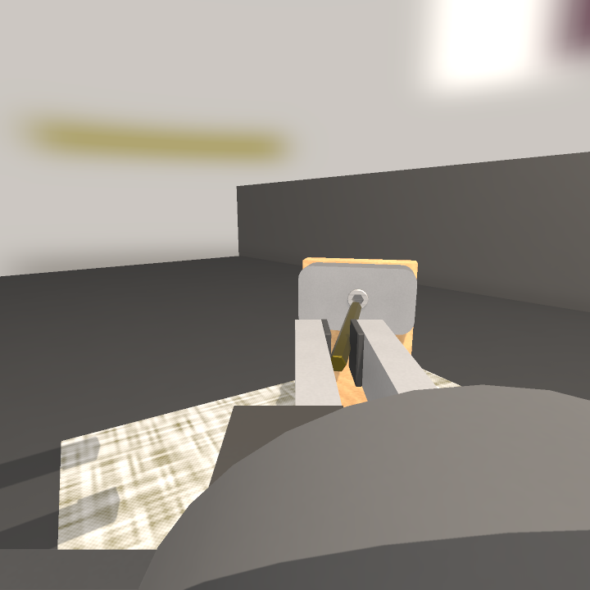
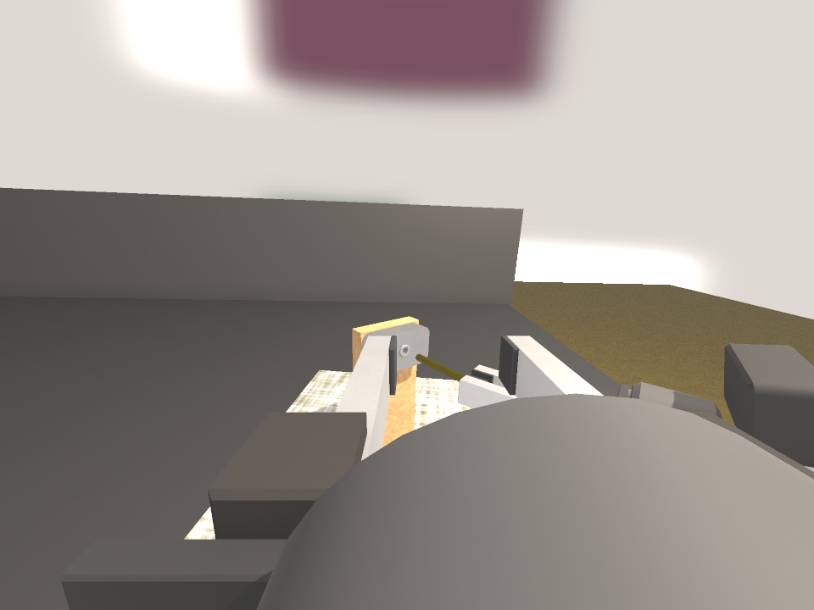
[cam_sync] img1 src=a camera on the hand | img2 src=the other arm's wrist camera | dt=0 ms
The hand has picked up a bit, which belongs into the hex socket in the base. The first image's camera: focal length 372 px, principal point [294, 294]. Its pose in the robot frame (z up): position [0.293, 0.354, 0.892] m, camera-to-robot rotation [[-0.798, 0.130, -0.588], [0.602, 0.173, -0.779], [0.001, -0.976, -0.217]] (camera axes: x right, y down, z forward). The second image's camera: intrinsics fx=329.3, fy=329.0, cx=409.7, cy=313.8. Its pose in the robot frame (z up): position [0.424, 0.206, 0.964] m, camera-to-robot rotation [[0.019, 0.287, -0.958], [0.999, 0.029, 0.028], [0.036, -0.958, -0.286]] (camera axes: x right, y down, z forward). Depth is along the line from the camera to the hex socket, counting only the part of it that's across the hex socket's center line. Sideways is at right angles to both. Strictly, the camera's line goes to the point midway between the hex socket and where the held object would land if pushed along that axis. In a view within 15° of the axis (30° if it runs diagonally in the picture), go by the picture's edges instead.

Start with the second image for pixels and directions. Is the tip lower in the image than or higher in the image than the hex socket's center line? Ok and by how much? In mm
higher, 0.1 mm

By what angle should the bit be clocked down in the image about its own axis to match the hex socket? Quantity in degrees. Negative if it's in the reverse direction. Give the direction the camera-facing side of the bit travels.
0.0

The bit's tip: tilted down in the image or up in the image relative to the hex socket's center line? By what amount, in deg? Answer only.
down, 0.1 deg

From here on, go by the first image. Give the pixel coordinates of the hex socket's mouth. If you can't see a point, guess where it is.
[357, 299]

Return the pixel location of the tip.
[355, 306]

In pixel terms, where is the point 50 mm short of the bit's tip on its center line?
[345, 337]

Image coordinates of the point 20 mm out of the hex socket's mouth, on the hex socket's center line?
[354, 308]

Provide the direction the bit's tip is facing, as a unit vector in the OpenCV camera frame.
[0.23, -0.21, 0.95]

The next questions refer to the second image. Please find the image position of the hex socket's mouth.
[405, 350]

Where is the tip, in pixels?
[417, 356]

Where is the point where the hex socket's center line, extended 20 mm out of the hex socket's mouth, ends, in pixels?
[419, 358]

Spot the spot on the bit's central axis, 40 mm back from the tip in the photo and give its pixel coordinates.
[450, 373]

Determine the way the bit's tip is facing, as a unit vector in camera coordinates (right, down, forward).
[-0.65, -0.24, 0.72]

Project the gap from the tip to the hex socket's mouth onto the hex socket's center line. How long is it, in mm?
17.1 mm

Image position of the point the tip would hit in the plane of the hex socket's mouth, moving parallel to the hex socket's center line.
[405, 350]

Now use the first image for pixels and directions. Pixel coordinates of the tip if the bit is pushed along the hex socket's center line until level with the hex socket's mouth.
[358, 299]
